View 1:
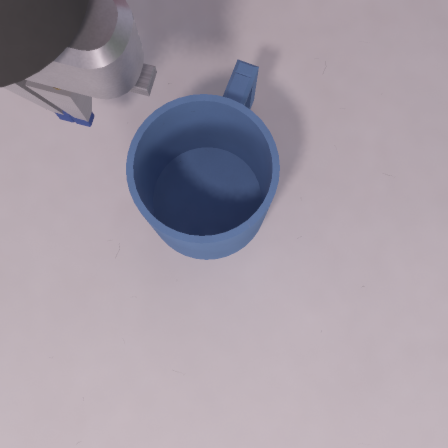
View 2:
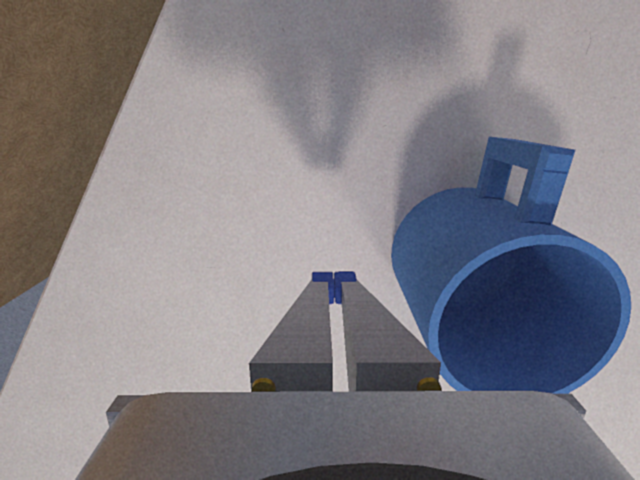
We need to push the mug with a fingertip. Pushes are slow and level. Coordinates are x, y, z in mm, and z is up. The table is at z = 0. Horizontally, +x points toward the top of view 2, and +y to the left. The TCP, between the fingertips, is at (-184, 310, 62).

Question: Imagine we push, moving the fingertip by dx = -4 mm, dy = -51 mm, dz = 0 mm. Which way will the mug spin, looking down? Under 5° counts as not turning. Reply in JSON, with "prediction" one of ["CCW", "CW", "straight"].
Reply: {"prediction": "straight"}

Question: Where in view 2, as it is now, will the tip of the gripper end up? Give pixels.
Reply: (458, 288)

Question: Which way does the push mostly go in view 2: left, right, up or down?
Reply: right

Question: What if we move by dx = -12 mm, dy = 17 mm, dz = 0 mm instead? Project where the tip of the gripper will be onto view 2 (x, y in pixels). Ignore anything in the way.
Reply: (292, 305)

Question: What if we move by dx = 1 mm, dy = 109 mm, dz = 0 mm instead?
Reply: (61, 277)
